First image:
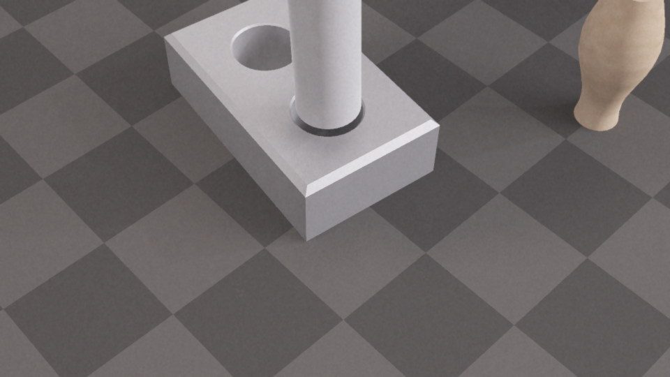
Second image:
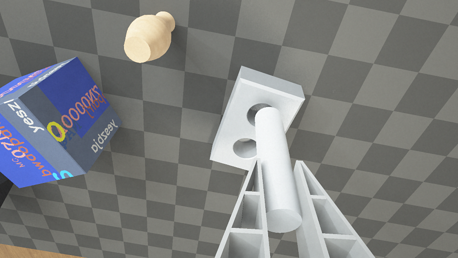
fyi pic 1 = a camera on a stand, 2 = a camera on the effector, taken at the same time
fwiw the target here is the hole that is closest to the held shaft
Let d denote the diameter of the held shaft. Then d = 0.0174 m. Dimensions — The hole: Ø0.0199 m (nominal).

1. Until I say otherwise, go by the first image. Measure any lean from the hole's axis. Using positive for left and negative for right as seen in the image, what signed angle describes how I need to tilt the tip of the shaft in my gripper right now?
2°
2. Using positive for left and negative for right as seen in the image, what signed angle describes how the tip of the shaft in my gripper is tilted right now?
-2°
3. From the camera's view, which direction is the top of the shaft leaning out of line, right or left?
Left
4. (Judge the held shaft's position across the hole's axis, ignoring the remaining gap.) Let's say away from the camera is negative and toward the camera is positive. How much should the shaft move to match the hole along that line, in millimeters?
-5.2 mm
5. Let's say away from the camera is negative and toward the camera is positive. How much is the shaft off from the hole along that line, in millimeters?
+5.2 mm
